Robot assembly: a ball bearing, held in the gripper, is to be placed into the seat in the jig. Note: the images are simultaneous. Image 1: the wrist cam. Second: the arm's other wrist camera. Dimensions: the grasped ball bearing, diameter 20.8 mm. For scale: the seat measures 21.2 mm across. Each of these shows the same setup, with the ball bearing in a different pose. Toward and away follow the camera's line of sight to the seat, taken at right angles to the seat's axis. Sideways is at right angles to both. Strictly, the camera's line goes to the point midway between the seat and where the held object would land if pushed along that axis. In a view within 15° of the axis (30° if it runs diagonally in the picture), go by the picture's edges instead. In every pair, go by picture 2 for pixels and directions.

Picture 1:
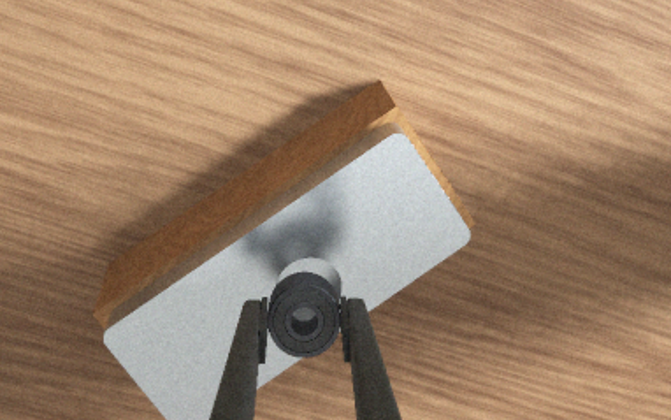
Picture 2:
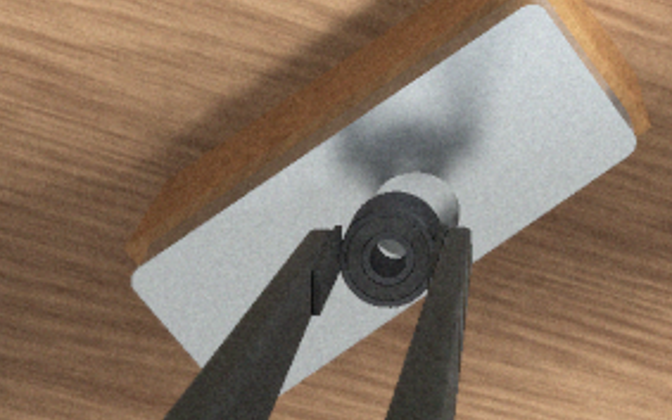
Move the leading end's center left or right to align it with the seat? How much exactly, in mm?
right, 3 mm

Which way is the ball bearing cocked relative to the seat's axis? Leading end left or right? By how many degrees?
right, 6 deg

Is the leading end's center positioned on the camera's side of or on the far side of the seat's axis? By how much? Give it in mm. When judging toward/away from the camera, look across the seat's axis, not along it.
camera's side, 3 mm

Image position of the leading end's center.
[395, 239]

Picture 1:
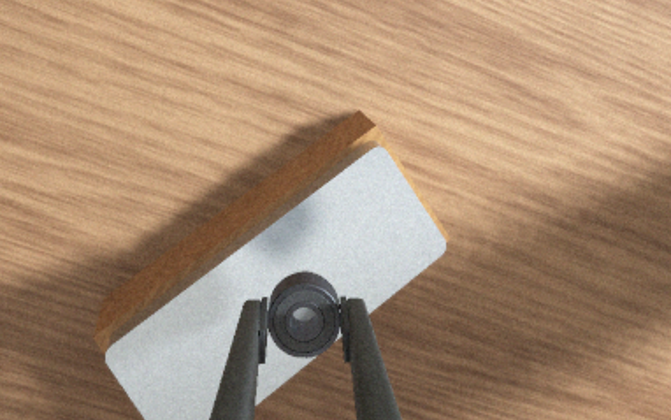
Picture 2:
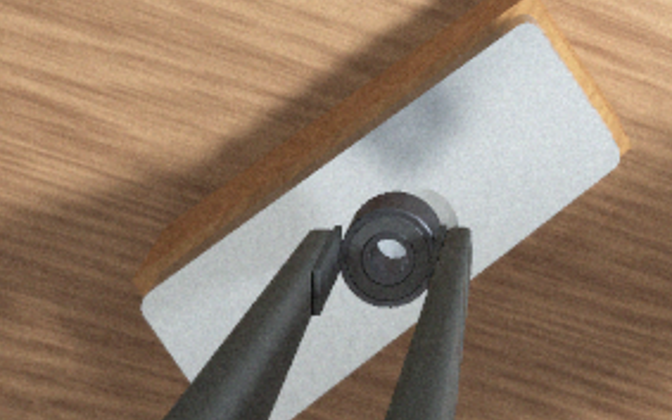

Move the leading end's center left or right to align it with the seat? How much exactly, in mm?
right, 4 mm

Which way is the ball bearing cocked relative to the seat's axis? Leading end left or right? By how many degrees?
right, 9 deg

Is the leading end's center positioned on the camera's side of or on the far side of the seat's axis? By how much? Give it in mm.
camera's side, 12 mm

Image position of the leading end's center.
[395, 239]

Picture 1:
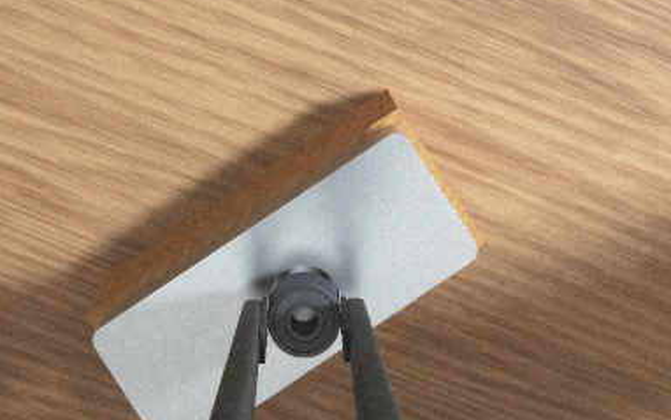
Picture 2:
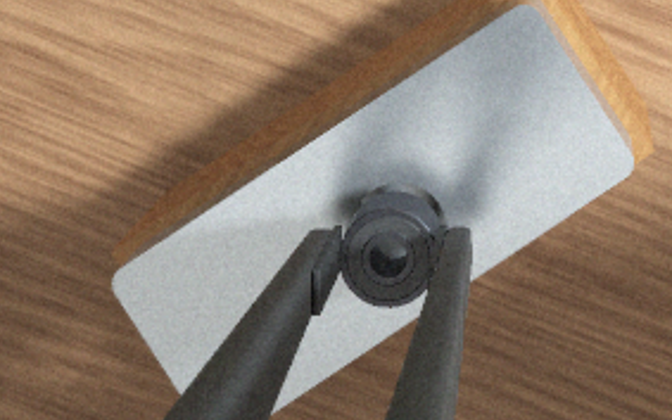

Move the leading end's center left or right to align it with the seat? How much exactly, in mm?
0 mm

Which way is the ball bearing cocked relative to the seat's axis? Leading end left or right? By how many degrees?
0 deg

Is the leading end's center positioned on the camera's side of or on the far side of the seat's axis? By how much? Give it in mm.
0 mm

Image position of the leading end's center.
[395, 239]

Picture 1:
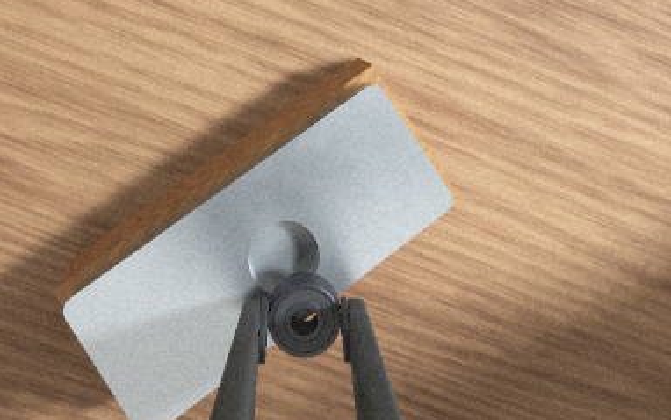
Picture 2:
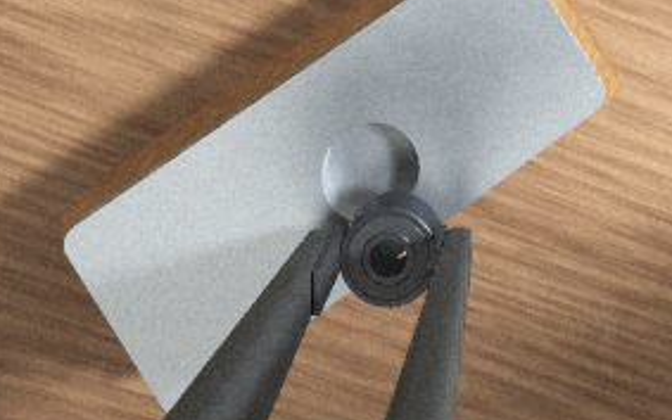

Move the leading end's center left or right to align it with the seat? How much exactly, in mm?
left, 9 mm

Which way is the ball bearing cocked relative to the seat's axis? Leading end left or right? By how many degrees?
right, 4 deg

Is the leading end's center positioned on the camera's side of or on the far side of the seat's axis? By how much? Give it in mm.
far side, 11 mm

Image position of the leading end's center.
[395, 239]

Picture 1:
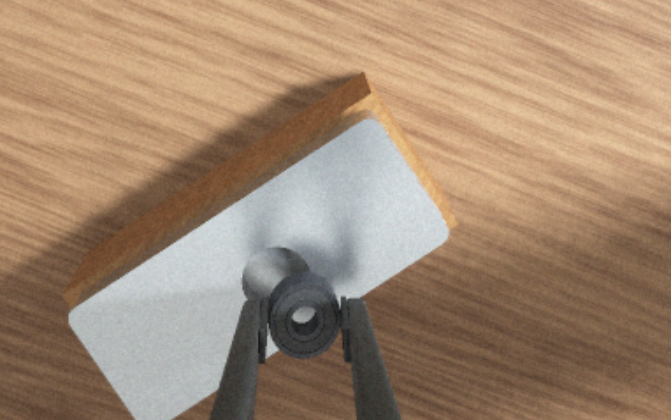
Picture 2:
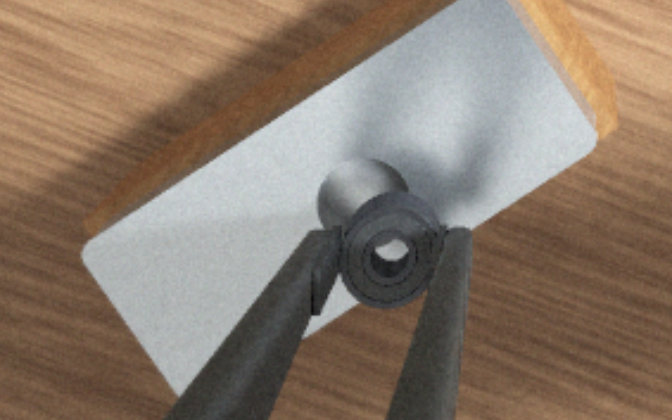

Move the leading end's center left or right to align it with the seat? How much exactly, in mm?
left, 9 mm

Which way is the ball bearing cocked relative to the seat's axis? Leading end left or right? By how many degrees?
left, 4 deg

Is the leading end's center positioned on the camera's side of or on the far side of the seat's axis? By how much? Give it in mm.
far side, 1 mm

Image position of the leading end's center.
[392, 241]

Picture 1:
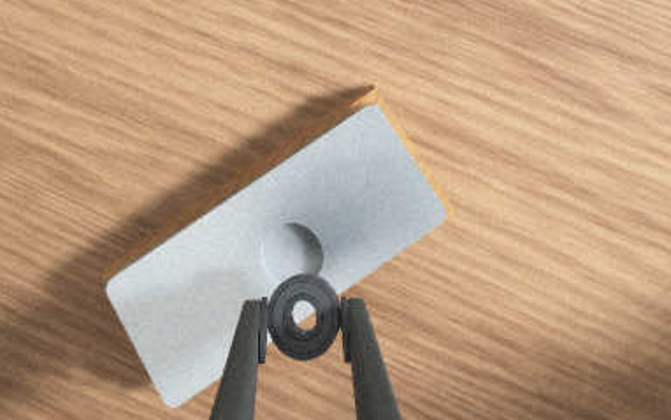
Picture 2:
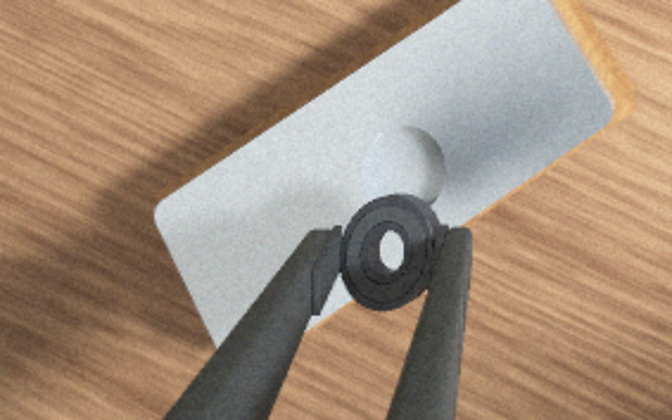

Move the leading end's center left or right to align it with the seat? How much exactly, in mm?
left, 6 mm

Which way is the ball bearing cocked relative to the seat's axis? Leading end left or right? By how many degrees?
right, 5 deg

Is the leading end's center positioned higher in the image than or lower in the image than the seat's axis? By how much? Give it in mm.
lower, 7 mm

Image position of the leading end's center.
[397, 248]
